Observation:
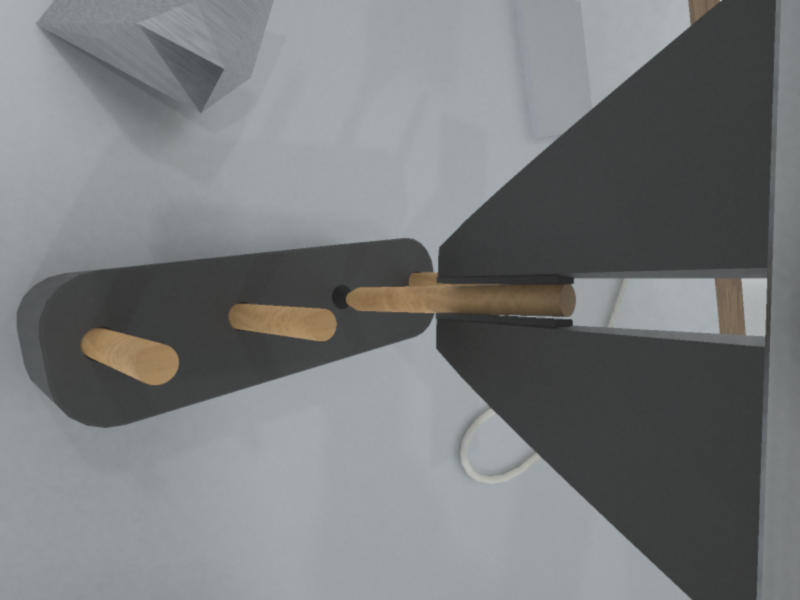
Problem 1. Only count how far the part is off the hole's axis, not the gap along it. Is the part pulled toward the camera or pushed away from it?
pulled

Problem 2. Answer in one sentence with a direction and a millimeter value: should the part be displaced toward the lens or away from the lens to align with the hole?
It should be displaced 0.7 mm away from the lens.

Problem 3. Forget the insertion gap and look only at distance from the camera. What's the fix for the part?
Move it away from the camera.
